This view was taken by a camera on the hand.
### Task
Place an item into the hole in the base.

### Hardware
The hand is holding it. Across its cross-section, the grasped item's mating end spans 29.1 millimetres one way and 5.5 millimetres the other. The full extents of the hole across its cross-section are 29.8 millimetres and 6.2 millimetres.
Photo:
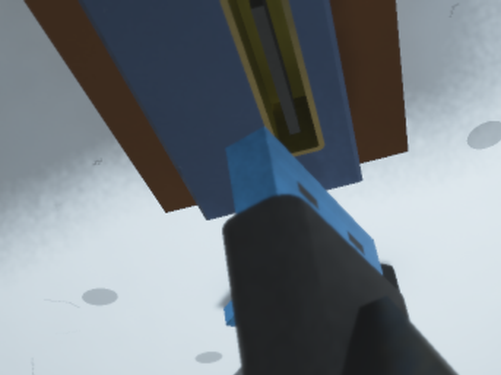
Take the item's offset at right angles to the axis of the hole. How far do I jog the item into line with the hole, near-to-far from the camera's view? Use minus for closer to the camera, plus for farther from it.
-3.1 mm

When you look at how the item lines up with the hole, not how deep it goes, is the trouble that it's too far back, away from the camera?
Yes

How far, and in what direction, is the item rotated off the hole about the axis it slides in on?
19.5 degrees counterclockwise

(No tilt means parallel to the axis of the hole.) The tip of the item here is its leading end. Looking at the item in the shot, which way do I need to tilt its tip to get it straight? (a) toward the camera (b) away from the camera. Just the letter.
a

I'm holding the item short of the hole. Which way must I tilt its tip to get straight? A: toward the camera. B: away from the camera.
A

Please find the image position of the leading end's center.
(308, 198)

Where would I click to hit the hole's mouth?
(279, 81)

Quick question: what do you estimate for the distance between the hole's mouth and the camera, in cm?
10.3 cm

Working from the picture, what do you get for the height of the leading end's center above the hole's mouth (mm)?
17.9

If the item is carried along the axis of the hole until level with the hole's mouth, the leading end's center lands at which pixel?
(286, 97)

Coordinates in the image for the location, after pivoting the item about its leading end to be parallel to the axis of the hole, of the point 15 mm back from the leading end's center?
(329, 296)
